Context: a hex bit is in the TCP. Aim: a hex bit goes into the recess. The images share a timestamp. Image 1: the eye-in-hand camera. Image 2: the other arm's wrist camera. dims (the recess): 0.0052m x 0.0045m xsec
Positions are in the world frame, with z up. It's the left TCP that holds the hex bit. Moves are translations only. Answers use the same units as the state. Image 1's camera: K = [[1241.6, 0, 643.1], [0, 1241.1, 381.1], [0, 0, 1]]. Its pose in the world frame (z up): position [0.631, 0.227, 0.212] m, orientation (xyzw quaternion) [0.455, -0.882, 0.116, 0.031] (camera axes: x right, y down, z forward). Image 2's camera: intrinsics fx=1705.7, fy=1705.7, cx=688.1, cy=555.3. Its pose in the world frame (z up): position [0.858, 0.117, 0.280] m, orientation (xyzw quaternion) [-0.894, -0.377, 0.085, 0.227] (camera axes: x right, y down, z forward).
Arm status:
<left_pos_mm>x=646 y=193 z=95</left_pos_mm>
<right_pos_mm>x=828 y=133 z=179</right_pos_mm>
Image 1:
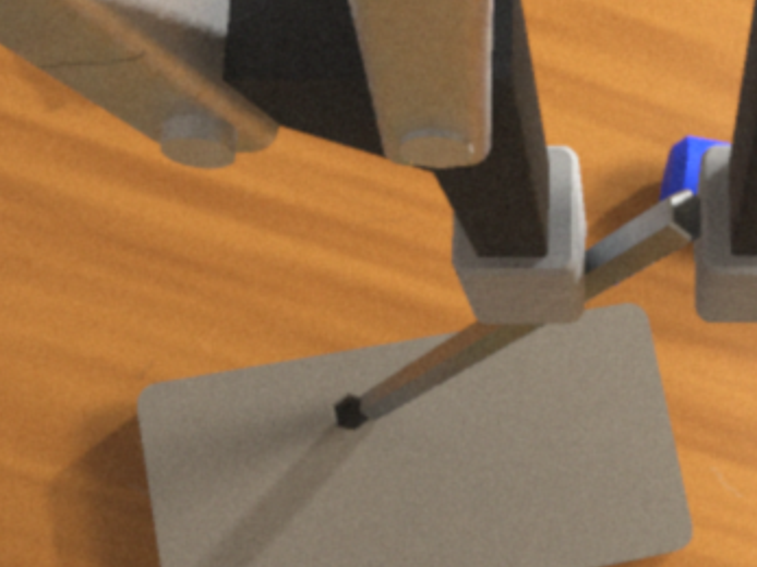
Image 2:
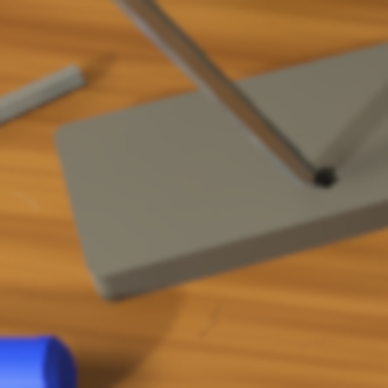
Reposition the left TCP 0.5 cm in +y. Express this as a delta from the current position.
x=0 y=5 z=0
